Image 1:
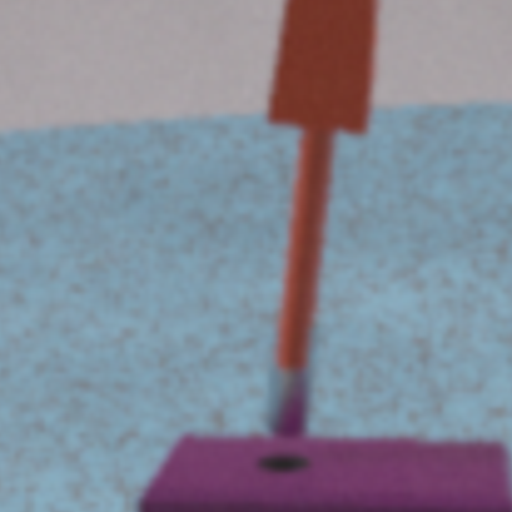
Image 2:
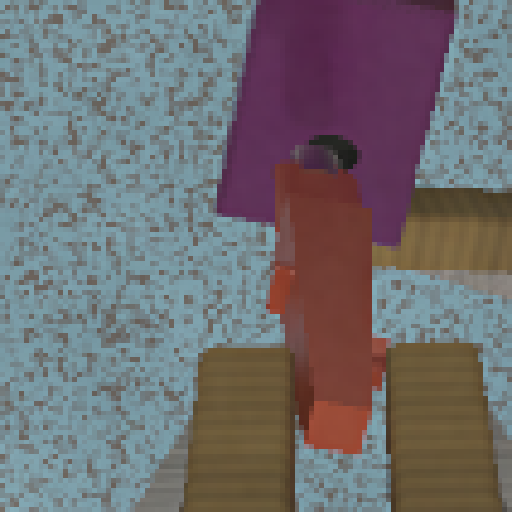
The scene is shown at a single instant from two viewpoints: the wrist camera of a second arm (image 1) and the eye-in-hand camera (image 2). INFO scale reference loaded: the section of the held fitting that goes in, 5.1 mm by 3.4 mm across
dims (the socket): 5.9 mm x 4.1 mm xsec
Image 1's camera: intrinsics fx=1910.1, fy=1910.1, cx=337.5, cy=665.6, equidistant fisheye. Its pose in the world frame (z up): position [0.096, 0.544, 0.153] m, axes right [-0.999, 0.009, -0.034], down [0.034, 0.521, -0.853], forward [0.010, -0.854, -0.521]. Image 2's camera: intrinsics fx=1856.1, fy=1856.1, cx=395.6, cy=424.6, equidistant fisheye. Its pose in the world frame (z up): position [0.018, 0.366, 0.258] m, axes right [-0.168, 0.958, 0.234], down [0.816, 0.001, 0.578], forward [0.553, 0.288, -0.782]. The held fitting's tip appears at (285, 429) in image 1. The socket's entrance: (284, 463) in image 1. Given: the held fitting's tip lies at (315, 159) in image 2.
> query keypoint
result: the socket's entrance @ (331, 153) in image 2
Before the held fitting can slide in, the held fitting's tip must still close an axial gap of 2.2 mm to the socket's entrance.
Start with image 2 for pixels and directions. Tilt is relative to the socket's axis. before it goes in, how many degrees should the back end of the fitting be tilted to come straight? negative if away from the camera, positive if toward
-6°

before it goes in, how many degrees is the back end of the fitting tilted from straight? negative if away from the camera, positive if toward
+6°

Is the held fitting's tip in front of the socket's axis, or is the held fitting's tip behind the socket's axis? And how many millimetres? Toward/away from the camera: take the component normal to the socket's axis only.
0.3 mm in front

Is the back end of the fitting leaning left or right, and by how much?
Right, 2°

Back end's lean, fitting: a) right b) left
a

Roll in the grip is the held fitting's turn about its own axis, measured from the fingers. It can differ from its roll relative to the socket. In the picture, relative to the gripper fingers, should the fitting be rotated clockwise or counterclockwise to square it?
It should be rotated counterclockwise.

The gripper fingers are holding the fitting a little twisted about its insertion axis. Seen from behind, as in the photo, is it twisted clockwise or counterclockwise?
Clockwise

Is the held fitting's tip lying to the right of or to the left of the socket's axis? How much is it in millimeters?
1.7 mm left

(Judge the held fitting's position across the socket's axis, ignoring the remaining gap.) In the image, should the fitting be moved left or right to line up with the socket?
Right
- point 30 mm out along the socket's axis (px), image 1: (287, 61)
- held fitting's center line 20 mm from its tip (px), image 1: (314, 167)
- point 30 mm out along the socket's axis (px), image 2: (332, 286)
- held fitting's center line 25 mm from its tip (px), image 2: (322, 244)
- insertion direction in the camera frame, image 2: [-0.03, -0.52, 0.85]
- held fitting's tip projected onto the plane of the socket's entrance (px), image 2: (315, 150)
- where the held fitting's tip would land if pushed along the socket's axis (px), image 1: (285, 457)

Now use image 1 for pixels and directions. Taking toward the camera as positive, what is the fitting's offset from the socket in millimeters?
-1.7 mm

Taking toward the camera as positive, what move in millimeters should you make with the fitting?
1.7 mm
